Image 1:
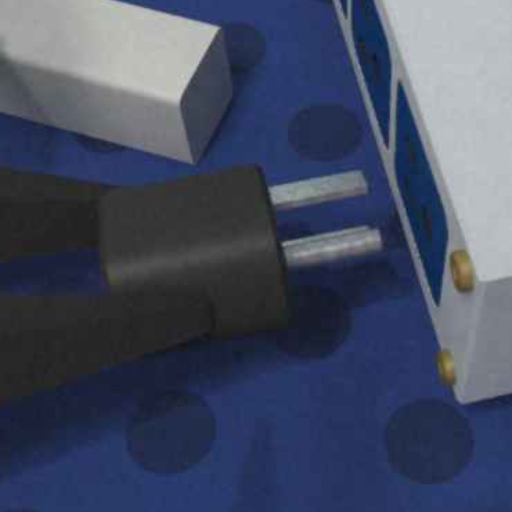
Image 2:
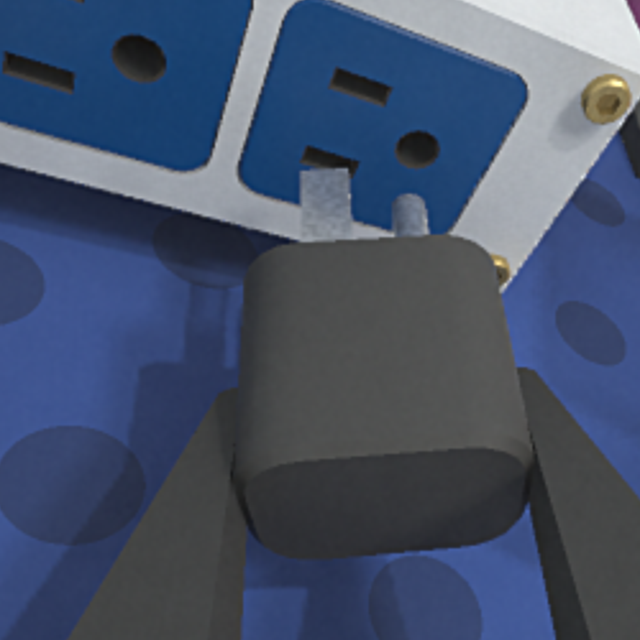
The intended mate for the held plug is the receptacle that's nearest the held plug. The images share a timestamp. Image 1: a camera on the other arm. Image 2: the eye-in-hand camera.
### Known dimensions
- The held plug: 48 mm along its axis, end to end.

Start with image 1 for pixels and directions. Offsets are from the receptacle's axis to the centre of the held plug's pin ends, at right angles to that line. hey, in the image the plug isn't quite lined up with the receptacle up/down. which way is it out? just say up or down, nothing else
down
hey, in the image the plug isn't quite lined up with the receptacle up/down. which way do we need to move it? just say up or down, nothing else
up
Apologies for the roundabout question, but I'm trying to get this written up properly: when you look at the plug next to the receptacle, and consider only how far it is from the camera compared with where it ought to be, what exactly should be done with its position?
Move it closer to the camera
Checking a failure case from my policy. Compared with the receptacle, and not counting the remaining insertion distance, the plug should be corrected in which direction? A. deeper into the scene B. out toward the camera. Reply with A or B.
B
